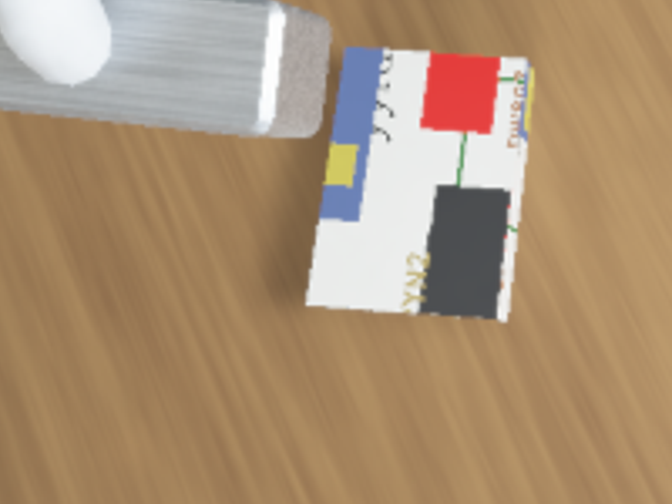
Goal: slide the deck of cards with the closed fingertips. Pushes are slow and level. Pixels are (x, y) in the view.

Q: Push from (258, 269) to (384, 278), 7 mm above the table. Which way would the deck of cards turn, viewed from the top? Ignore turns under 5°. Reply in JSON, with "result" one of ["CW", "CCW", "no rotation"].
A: {"result": "CCW"}
